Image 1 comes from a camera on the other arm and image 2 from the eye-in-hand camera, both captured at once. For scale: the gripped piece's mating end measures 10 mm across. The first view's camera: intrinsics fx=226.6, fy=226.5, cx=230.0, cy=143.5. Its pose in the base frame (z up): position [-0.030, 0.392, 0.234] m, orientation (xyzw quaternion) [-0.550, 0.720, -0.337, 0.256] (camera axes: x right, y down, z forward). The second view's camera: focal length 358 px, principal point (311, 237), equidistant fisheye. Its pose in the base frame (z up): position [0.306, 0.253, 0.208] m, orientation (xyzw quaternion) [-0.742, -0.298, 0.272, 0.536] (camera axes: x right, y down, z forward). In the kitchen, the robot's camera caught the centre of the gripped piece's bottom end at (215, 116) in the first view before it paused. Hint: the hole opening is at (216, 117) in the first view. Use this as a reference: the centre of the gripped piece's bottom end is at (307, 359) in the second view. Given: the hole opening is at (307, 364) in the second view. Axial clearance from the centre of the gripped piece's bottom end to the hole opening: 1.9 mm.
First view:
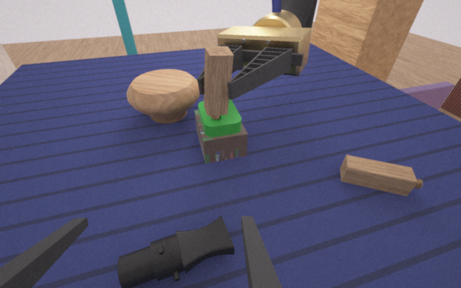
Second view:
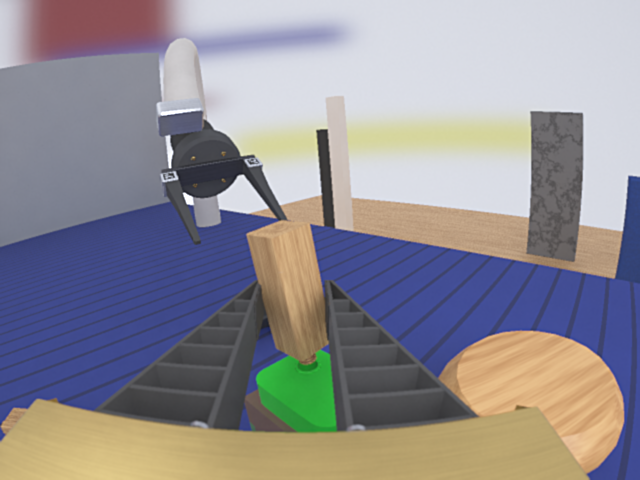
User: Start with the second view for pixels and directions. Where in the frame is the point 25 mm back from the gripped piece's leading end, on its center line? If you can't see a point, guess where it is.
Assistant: (298, 320)
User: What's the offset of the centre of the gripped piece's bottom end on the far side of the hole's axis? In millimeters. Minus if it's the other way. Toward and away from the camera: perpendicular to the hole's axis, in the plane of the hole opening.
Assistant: 2.5
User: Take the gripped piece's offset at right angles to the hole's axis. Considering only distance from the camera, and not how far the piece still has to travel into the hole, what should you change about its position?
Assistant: Move it closer to the camera
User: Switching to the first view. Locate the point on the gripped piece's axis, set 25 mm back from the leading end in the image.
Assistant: (216, 97)
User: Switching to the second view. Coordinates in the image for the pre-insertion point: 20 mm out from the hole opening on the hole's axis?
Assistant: (304, 333)
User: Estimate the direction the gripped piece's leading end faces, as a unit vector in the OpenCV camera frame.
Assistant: [0.18, 0.94, 0.28]
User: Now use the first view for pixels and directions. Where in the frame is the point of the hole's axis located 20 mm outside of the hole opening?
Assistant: (215, 101)
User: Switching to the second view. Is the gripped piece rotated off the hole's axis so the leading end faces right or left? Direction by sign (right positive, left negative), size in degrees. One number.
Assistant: 6
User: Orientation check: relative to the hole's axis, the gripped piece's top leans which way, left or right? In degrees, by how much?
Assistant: 6° left
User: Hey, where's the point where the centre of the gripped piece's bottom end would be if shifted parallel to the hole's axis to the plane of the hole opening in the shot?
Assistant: (307, 362)
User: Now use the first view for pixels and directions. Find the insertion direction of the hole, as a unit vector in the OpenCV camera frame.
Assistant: [0.00, 0.77, 0.64]
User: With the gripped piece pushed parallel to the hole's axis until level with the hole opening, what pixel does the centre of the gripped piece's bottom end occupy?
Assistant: (215, 118)
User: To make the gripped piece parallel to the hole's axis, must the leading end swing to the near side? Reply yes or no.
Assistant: yes
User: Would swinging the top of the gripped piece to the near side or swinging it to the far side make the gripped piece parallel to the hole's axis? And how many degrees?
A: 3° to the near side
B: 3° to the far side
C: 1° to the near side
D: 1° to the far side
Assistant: B
